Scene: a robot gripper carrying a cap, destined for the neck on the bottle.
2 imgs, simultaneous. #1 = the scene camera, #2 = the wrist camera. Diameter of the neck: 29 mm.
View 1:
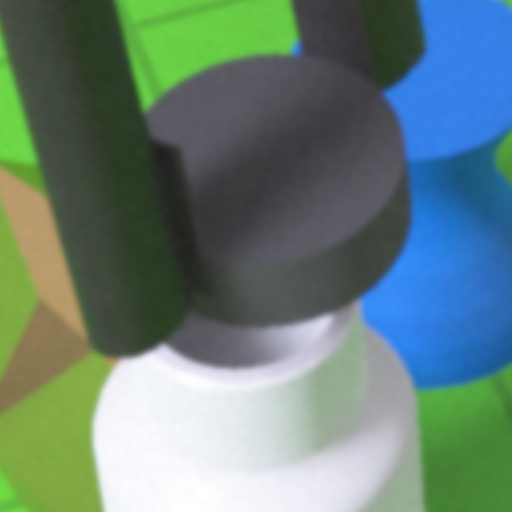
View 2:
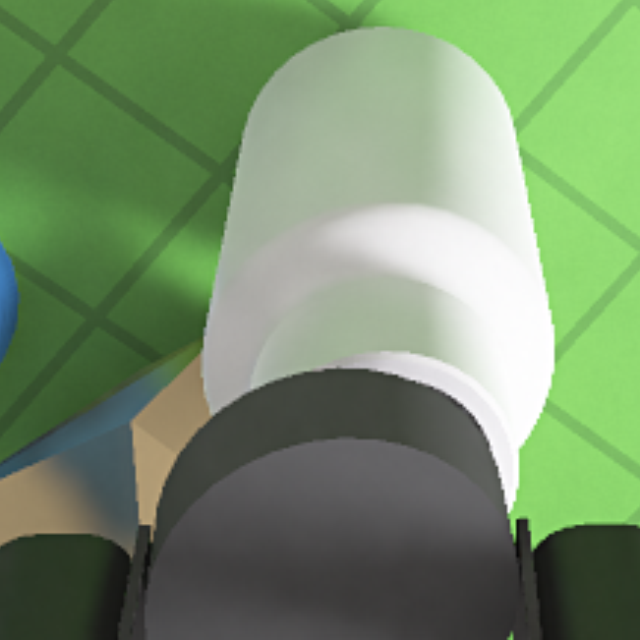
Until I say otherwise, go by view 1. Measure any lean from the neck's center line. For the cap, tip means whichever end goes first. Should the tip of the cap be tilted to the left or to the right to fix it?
The tip should be tilted to the left.
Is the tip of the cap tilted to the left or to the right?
The tip is tilted to the right.
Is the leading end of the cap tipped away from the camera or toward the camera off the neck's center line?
Away
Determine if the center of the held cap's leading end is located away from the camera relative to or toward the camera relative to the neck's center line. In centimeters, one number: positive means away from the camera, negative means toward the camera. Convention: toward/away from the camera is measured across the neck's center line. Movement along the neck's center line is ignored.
0.21
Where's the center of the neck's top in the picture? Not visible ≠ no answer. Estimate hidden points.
[242, 296]
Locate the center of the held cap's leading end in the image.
[274, 221]
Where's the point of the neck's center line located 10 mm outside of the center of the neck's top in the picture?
[235, 241]
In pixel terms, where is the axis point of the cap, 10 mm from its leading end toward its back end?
[266, 167]
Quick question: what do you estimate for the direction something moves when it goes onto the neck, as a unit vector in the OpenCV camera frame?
[0.00, 0.73, 0.68]
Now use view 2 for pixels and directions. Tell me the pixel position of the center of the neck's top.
[380, 480]
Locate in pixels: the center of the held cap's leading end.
[332, 521]
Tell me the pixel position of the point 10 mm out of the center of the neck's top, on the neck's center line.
[380, 540]
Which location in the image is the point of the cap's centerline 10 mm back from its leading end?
[335, 589]
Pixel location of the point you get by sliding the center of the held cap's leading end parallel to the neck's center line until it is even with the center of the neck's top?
[335, 459]
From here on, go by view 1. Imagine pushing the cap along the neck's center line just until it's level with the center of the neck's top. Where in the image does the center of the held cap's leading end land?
[280, 279]
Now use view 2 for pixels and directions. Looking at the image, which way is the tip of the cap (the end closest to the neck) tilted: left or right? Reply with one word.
left
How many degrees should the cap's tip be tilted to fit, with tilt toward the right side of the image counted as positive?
2.9°
